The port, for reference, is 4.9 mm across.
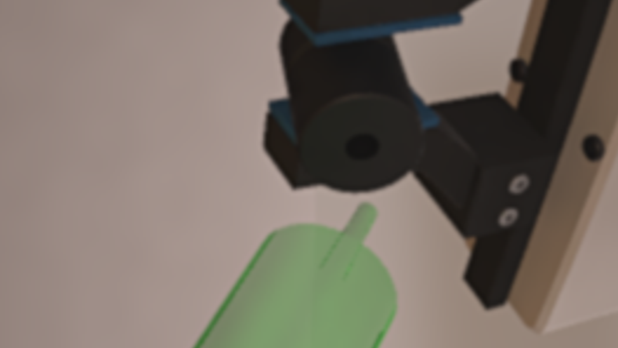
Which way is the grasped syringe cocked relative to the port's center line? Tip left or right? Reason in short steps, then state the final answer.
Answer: Tip at (368, 210)
20 mm back along its center line: (317, 299)
If it were straight, that would be at (390, 315)
The difference has a component of 68.1 px left
At about 7.71 px/mm, that's 68.1 / 7.71 = 8.8 mm
Its back end leans asin(8.8 / 20) = 26° that way, so its tip points right
So: Right
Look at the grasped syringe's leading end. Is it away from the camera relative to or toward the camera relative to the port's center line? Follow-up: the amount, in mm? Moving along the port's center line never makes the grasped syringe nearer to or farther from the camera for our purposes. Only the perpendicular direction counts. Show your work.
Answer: Tip at (368, 210), port at (362, 147)
Gap along the axis ≈ 6.1 mm
Pushed straight in, it lands at (361, 182)
Its miss has a component of 34.5 px away from the camera
Scale that way ≈ 5.28 px/mm
Offset = 34.5 / 5.28 = 6.5 mm
So: 6.5 mm away
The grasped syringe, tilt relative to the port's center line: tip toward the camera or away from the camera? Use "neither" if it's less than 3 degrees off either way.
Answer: Away
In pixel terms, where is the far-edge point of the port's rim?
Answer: (365, 159)
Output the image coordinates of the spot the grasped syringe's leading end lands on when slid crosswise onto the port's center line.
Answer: (369, 174)
